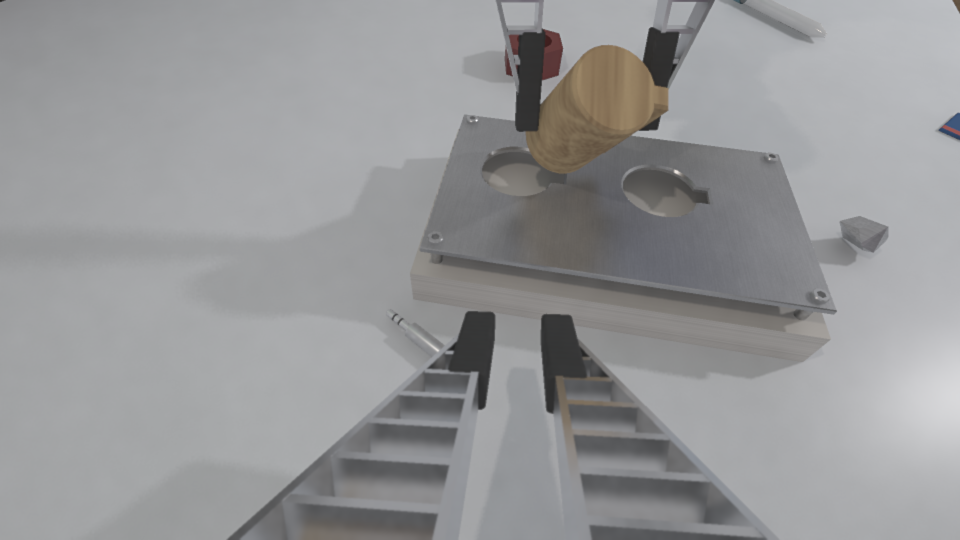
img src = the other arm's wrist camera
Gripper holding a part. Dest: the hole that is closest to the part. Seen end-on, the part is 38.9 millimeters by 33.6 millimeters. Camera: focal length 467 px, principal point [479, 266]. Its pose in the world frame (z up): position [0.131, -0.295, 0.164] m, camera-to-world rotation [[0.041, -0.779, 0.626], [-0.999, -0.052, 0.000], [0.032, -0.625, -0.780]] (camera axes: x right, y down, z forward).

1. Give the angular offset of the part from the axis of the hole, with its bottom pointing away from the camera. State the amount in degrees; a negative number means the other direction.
30
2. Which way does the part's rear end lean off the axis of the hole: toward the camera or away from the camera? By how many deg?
30° toward
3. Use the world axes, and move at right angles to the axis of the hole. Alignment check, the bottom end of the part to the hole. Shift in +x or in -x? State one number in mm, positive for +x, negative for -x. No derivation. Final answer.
-6.2
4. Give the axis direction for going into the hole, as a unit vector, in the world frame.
[0.00, 0.00, -1.00]
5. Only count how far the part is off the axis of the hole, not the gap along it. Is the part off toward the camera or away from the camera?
away from the camera
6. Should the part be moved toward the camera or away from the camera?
toward the camera
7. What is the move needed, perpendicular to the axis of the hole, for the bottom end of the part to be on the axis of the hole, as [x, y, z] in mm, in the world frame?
[-6.2, 17.8, 0.0]
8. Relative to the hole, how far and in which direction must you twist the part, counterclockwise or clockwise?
Twist it 11° clockwise.
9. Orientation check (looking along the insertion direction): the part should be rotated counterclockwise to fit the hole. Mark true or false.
False
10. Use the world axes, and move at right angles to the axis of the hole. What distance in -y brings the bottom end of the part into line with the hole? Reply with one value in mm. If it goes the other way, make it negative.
-17.8
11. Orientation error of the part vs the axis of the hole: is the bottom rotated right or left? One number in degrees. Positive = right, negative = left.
-18
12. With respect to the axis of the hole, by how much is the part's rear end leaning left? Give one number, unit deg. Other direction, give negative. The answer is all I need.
-18
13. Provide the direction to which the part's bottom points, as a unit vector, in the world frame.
[0.52, 0.24, -0.82]
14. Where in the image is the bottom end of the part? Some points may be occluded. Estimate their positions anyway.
[559, 138]
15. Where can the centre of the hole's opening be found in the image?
[517, 170]
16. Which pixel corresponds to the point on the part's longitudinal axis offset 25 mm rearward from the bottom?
[583, 116]
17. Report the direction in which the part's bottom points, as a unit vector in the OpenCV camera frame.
[-0.24, 0.10, 0.97]
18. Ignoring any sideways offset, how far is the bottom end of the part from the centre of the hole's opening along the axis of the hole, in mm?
14.4 mm
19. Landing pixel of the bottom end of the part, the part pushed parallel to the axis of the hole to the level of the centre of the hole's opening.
[554, 163]
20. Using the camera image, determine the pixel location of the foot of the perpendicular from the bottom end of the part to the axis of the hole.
[520, 145]
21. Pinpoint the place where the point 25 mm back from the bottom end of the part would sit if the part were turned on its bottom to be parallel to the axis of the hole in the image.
[568, 89]
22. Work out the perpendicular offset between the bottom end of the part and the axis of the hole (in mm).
18.8
